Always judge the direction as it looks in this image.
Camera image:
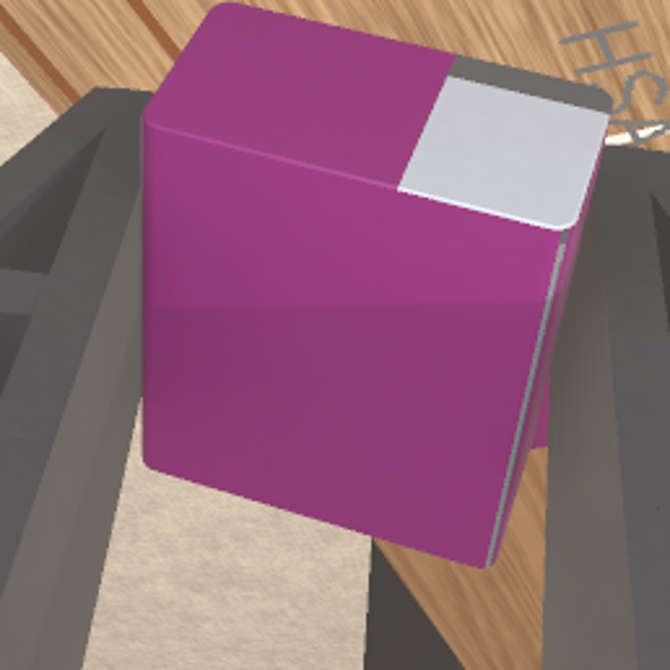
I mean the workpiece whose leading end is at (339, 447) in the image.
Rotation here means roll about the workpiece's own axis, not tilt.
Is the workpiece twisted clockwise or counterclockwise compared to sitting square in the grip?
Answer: Clockwise
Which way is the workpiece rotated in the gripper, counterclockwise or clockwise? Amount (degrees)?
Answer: Clockwise, 12°
